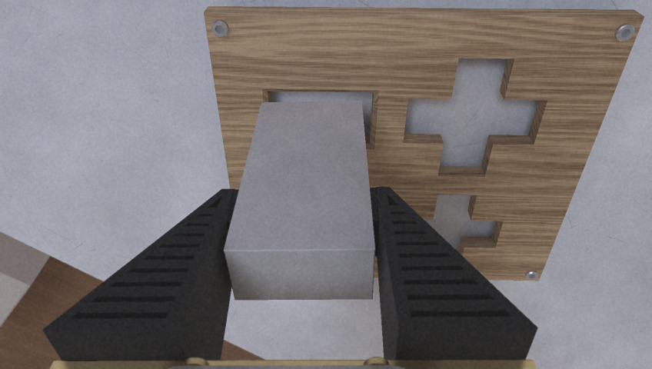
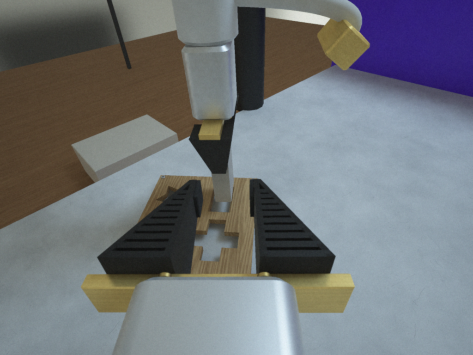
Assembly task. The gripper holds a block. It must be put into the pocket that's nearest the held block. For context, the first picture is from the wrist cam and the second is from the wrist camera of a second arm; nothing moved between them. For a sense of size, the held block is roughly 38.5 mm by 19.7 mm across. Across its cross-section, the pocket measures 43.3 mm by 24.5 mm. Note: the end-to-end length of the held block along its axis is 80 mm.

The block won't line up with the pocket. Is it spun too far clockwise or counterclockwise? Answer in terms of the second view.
It's spun 2° too far counterclockwise.
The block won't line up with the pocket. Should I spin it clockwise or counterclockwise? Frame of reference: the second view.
Spin it 2° clockwise.
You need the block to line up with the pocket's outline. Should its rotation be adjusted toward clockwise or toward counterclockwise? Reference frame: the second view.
It should be adjusted toward clockwise.
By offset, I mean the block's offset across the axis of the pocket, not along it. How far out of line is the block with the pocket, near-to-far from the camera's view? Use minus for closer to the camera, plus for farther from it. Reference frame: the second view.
+1.7 mm
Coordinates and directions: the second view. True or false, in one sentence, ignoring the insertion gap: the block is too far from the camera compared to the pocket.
True, it is too far from the camera.
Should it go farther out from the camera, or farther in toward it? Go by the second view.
Farther in toward the camera, 1.7 mm.
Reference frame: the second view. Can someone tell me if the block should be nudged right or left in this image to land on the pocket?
It should be nudged left.
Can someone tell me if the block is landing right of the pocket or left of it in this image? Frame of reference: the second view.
It's landing right of it.
